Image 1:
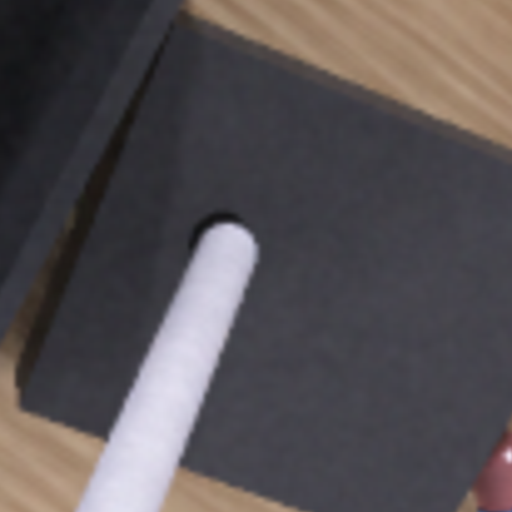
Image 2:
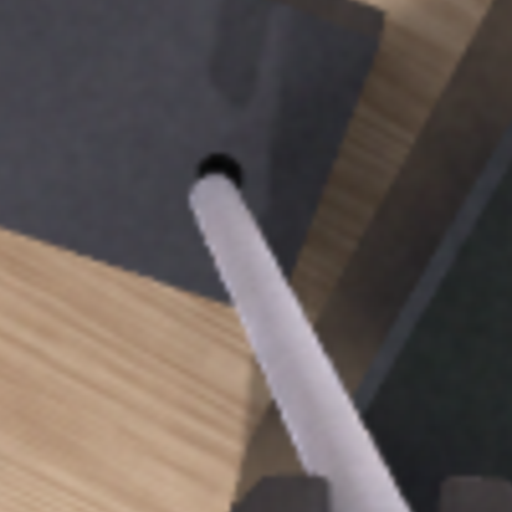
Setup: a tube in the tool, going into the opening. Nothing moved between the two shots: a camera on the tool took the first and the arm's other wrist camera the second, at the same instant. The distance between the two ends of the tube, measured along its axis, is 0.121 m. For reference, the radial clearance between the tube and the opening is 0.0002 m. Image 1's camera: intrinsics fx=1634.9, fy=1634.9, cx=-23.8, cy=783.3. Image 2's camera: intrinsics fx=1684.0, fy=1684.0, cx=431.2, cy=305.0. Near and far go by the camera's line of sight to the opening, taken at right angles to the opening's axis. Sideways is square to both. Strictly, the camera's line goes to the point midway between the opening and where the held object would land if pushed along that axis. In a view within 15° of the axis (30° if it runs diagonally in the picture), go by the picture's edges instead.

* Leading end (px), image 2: (214, 198)
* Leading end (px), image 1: (227, 253)
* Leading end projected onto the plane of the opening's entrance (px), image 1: (219, 236)
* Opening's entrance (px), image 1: (219, 241)
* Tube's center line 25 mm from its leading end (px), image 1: (191, 338)
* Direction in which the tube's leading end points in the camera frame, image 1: [0.27, -0.62, 0.74]
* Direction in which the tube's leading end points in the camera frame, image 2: [-0.25, -0.34, 0.91]
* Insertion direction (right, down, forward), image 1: [0.00, -0.56, 0.83]

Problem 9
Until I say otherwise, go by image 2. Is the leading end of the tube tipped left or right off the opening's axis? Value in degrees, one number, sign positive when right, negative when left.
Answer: -13

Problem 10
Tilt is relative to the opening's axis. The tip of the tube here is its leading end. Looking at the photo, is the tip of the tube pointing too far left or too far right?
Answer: It's pointing too far left.

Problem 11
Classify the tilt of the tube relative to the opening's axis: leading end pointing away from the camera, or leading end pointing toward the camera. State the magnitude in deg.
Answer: 11° away
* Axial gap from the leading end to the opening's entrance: 7.3 mm
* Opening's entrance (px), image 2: (220, 176)
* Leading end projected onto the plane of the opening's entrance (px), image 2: (220, 180)
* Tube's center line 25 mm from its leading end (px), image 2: (238, 249)
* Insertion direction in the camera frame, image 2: [0.02, -0.45, 0.89]
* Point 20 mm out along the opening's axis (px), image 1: (241, 290)
